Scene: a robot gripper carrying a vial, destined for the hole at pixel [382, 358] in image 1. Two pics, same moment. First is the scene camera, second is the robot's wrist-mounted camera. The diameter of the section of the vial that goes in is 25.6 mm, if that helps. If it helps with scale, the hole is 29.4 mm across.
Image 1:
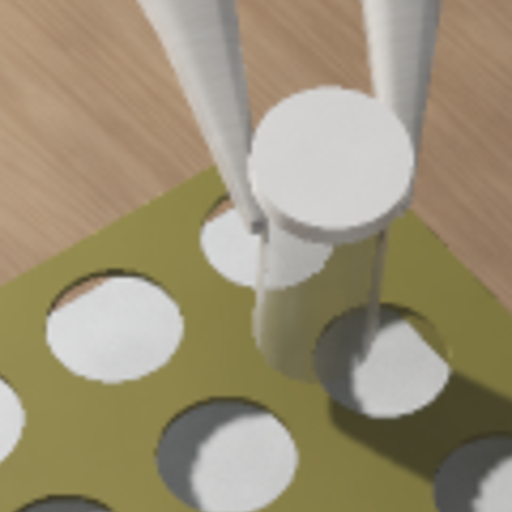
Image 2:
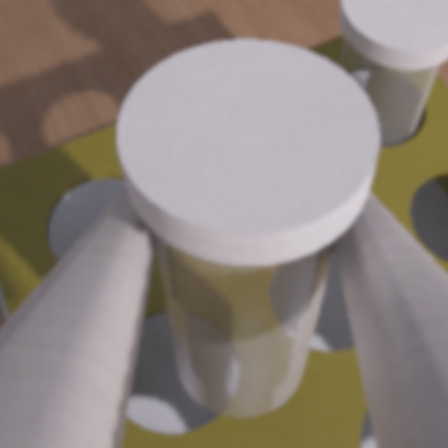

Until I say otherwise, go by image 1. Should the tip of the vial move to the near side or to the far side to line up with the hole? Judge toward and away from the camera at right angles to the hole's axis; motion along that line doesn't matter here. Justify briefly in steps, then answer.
Image 1: bottom at [314, 330], hole at [382, 358]
Image 2: bottom at [240, 361], hole at [172, 369]
Let g be the gap along the axis, d the offset away from image 1's camera, and s the offset to the right in image 1
s ≈ -14.6 mm
In image 1 it looks 4.9 mm out along the axis: 0.57 g + 0.82 d + 0.02 s = 4.9
In image 2 it looks -2.5 mm out along the axis: 0.25 g - 0.82 d + 0.51 s = -2.5
Solving: g = 12.4 mm, d = -2.3 mm
=> Far side
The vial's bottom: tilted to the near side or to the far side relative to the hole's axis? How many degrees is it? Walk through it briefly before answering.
Bottom at [314, 330]
50 mm back along its center line: [326, 213]
If it were straight, that would be at [319, 184]
The difference has a component of 27.2 px to the near side
At about 4.06 px/mm, that's 27.2 / 4.06 = 6.7 mm
Its back end leans asin(6.7 / 50) = 8° that way, so its bottom points to the far side
=> 8° to the far side
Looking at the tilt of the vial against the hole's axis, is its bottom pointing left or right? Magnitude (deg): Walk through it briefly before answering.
Bottom at [314, 330]
50 mm back along its center line: [326, 213]
If it were straight, that would be at [319, 184]
The difference has a component of 8.4 px right
At about 5.12 px/mm, that's 8.4 / 5.12 = 1.6 mm
Its back end leans asin(1.6 / 50) = 2° that way, so its bottom points left
=> 2° left
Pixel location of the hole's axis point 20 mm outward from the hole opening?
[385, 304]
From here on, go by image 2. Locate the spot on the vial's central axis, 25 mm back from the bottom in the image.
[242, 307]
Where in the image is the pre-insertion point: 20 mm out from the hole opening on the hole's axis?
[164, 346]
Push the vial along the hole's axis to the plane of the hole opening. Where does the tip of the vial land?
[239, 374]
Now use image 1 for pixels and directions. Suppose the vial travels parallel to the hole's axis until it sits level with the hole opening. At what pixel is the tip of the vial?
[313, 364]
